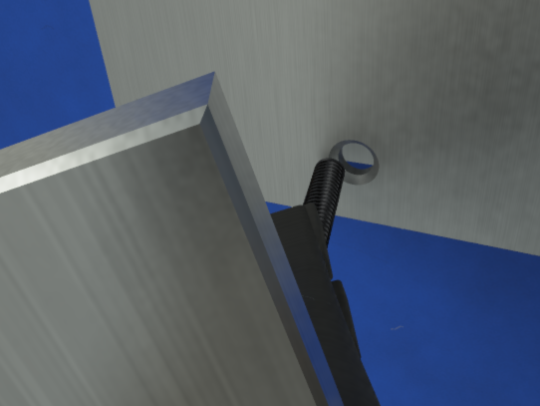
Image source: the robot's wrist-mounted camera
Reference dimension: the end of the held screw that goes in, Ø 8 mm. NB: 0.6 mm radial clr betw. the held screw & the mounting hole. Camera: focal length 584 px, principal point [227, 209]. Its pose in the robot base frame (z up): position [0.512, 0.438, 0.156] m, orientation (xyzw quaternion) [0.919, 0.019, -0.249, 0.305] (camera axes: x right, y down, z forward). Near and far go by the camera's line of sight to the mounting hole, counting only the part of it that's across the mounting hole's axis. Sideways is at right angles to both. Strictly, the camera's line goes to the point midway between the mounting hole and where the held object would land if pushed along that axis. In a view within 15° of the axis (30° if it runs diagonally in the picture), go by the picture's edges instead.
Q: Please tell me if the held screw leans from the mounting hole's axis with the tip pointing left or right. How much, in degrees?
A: Left, 11°
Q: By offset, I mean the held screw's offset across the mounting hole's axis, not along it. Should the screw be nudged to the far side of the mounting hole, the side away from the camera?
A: No
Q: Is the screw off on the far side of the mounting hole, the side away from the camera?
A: Yes
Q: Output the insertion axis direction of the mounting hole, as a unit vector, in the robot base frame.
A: [0.00, 0.00, -1.00]
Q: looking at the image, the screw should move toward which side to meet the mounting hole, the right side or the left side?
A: the right side
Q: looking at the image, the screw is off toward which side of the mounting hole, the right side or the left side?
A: the left side
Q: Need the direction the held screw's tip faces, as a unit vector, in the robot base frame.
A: [-0.19, 0.06, -0.98]
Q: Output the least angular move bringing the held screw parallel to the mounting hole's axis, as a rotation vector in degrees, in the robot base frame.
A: [-3, -11, 0]
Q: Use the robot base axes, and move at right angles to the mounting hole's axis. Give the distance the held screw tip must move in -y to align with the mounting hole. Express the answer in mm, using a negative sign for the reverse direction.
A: -1.9
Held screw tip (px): [329, 170]
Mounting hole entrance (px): [353, 162]
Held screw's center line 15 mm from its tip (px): [319, 206]
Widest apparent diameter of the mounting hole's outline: 37 px
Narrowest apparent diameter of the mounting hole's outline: 30 px
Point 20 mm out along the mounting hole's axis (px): [325, 206]
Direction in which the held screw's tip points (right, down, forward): [0.29, -0.62, 0.73]
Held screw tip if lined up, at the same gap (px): [350, 167]
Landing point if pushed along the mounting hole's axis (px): [332, 166]
